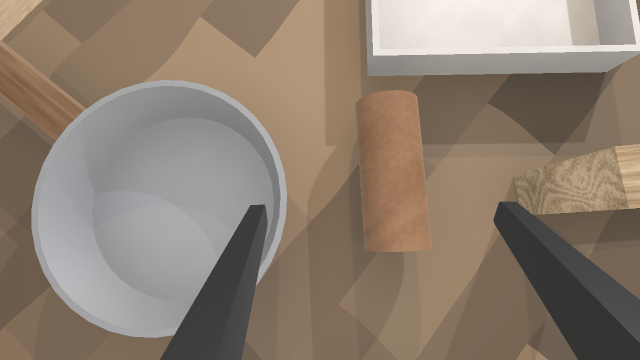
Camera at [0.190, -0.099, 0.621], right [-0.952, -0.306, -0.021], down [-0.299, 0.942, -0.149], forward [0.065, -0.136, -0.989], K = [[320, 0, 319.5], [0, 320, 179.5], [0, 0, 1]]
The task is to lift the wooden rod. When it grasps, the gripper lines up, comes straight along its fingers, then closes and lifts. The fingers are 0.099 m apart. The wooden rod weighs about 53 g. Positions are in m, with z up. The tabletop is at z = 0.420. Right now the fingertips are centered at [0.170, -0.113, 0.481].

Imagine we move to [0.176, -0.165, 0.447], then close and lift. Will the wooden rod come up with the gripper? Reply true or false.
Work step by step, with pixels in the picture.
Open fingertips: [298, 125] and [474, 121]
Their height above the table: 0.027 m
Way in: clear.
The fingers overlap it by 0.017 m from their tips.
Width at the pads: 0.033 m
Once gripped, the pads press on it about 15° from head-on.
Weight: about 53 g
Center of mass: [391, 173]
The pads can hold that.
Answer: true

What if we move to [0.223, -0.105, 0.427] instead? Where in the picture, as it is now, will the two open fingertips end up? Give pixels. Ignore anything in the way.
[198, 204] and [360, 202]

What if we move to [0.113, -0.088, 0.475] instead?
[374, 311] and [606, 309]
